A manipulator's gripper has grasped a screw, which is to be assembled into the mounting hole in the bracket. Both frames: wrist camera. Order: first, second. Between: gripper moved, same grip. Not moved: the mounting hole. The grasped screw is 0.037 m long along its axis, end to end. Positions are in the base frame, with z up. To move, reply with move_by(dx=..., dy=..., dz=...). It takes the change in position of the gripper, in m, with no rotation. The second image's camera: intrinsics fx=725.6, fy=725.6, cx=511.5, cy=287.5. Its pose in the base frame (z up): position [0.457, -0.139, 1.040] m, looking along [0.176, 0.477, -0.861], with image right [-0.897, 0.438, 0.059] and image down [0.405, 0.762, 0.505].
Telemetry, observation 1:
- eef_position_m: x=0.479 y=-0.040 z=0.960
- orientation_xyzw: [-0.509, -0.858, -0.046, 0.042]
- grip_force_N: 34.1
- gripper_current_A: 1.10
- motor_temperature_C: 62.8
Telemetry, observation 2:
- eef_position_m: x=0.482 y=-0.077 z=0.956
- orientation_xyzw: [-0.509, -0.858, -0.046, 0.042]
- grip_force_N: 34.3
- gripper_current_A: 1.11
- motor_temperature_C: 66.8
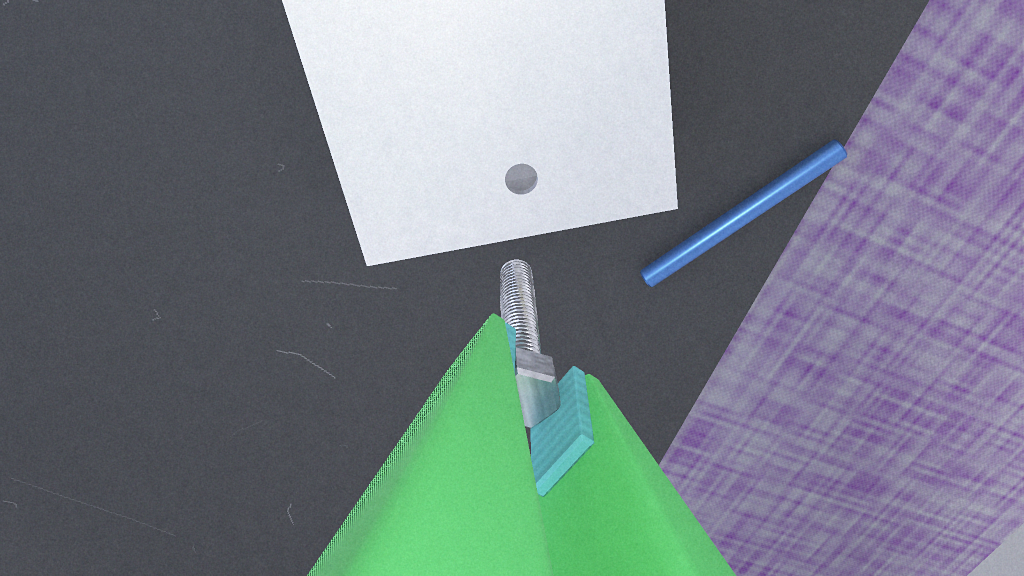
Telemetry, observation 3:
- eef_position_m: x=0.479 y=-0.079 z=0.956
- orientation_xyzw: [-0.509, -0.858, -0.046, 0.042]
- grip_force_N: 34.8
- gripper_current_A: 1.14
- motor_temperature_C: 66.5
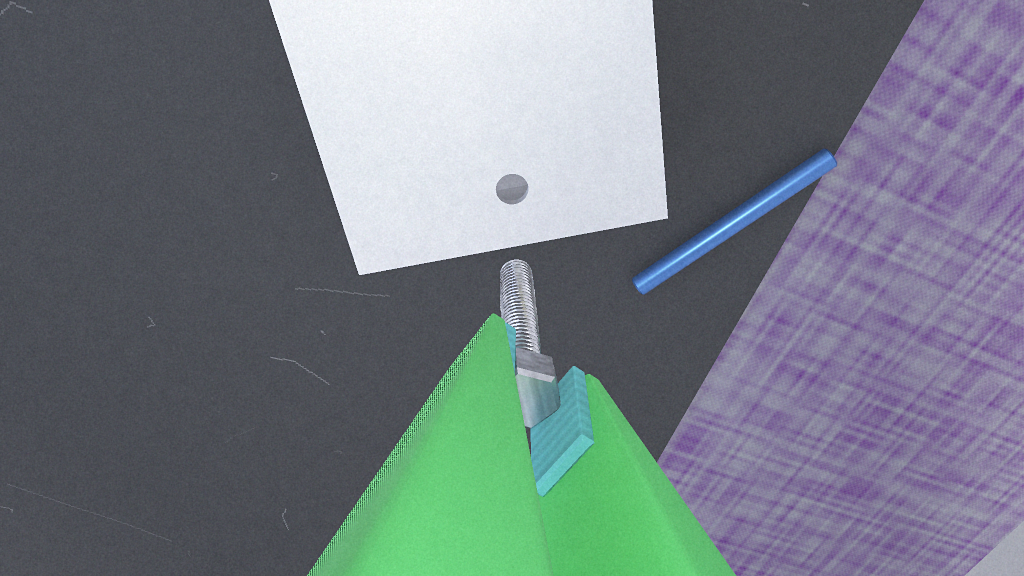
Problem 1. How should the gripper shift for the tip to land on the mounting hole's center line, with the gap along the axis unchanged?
move_by(dx=-0.002, dy=-0.002, dz=0.000)

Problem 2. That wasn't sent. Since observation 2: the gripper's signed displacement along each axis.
x=-0.003 y=-0.002 z=0.000
